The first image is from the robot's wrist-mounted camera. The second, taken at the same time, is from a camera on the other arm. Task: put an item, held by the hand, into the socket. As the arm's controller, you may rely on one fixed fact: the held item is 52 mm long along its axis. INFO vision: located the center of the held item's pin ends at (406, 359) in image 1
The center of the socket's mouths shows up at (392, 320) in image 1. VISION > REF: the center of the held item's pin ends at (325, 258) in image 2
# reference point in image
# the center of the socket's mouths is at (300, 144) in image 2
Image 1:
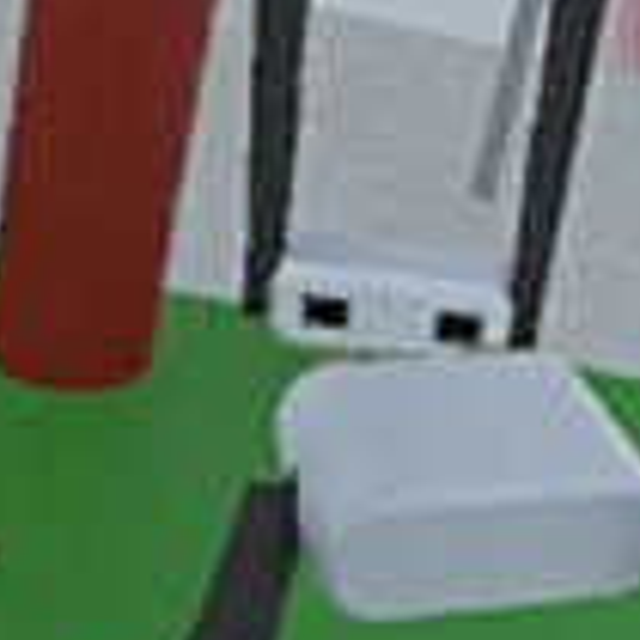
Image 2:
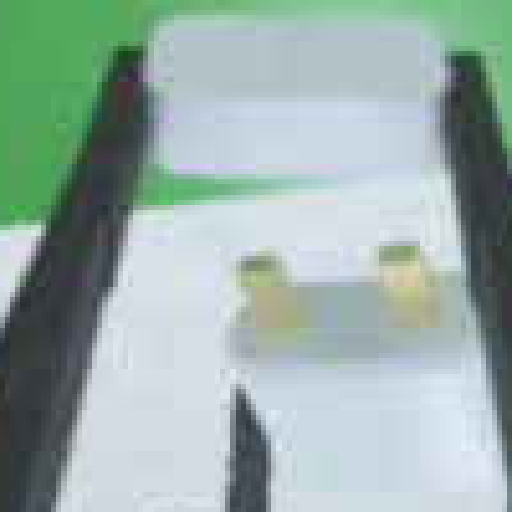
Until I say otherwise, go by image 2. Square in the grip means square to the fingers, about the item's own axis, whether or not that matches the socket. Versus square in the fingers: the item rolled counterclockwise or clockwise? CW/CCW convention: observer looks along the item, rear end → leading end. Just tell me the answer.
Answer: Clockwise
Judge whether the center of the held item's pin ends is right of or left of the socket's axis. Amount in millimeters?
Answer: 3.6 mm right
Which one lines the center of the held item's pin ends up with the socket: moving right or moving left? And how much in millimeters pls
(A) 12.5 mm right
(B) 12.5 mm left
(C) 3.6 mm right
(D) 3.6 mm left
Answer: D
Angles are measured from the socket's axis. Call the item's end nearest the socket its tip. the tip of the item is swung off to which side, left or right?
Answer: left
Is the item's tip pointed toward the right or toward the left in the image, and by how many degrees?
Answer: Toward the left, 16°
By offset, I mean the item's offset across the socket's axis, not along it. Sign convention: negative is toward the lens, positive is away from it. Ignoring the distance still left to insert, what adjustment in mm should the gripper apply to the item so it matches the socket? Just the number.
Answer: 3.1
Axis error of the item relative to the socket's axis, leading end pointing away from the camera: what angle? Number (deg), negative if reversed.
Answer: 0
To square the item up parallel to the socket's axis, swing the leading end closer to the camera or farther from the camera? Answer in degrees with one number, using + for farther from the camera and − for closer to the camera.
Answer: 0
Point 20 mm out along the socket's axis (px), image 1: (381, 371)
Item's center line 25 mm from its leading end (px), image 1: (446, 440)
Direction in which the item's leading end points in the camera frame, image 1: [-0.24, -0.34, 0.91]
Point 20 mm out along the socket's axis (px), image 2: (301, 233)
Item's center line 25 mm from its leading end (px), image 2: (367, 353)
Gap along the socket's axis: 21.4 mm
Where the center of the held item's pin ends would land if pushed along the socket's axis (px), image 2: (326, 162)
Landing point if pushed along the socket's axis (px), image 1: (416, 305)
